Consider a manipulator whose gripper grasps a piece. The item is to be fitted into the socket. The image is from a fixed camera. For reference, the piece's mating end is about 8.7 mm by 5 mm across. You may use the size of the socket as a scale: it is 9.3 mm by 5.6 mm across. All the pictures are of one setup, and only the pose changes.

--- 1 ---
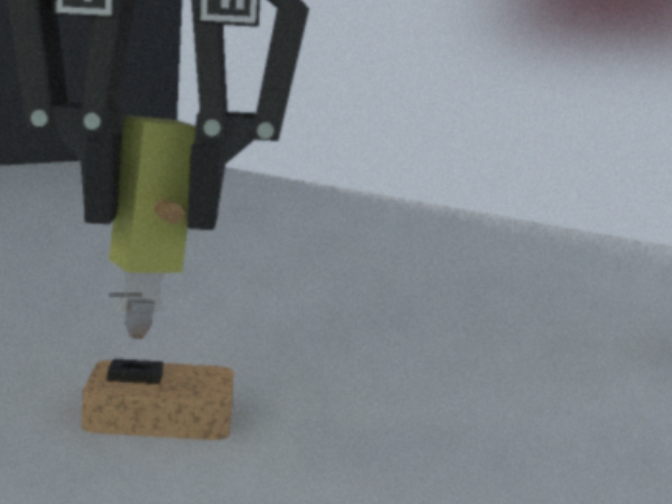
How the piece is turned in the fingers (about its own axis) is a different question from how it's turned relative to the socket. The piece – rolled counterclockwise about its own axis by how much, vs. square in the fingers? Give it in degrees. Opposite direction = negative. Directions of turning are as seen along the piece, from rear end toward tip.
+29

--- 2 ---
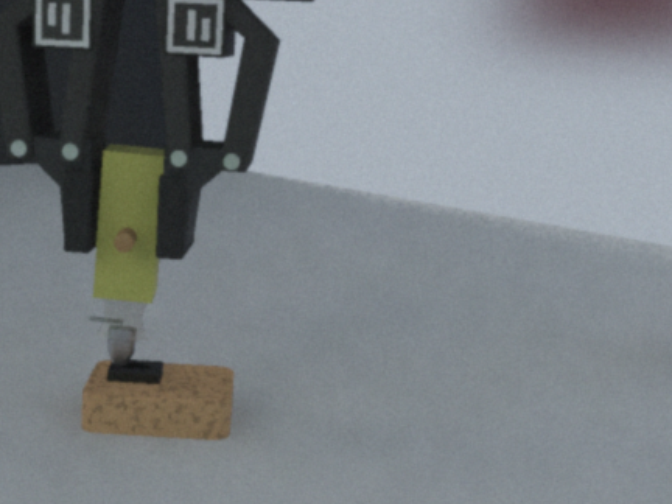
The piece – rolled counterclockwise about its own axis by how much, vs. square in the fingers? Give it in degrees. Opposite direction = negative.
+4

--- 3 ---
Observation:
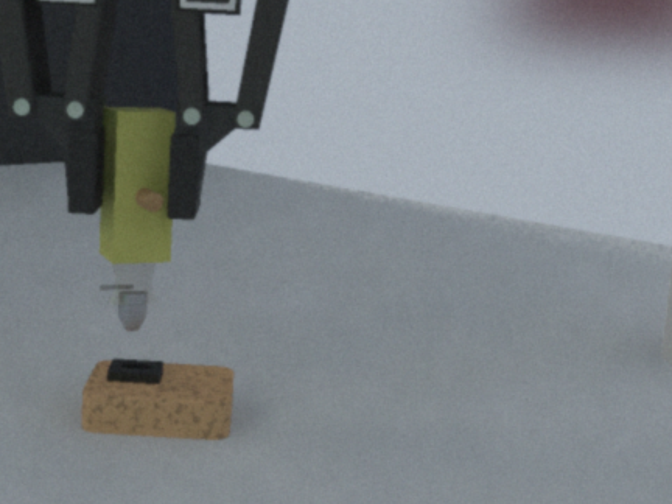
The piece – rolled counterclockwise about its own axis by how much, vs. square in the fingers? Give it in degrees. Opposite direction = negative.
+23

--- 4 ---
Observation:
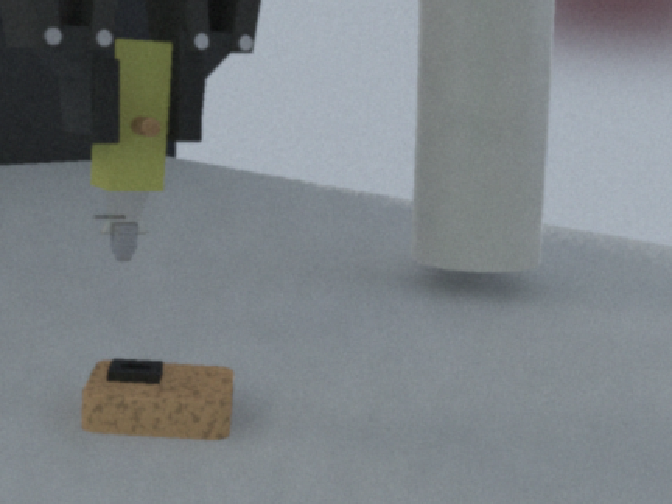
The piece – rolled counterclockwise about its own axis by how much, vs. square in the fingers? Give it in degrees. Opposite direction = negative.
-3

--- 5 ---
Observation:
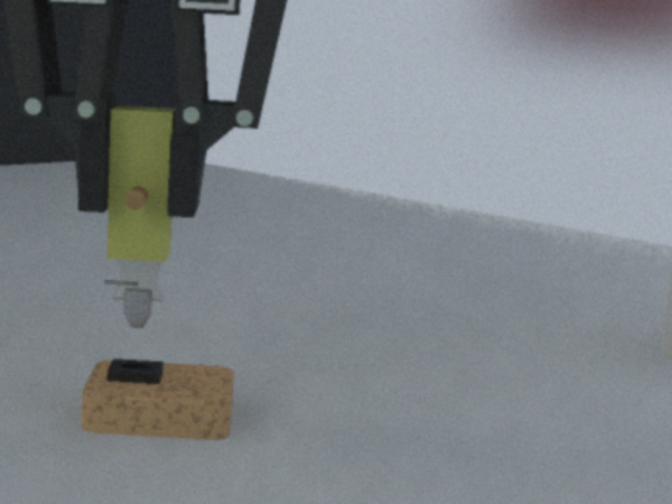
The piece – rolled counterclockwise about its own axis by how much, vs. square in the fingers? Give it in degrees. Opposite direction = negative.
0

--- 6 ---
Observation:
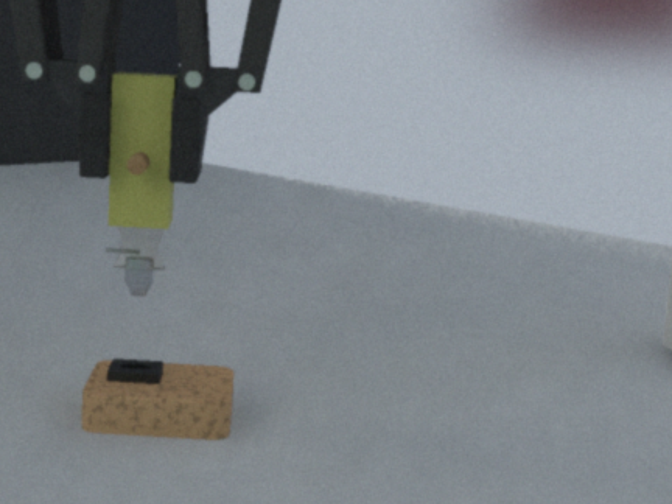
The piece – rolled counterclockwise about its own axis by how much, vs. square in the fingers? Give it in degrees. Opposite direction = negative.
0
